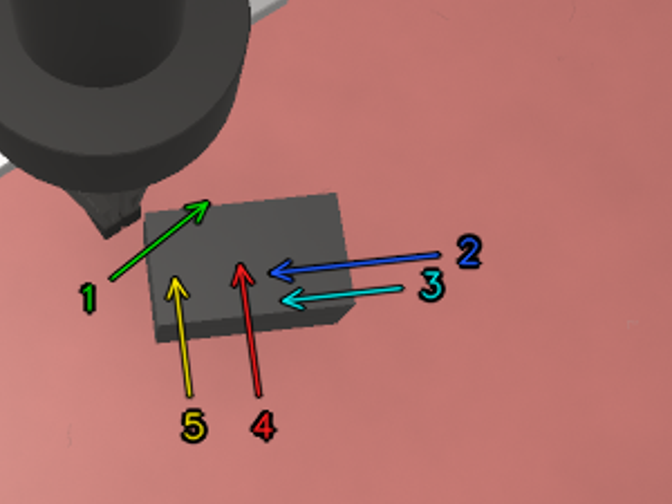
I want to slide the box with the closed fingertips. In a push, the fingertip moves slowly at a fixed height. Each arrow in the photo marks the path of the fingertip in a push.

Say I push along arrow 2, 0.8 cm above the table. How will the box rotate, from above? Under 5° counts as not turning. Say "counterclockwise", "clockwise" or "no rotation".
no rotation
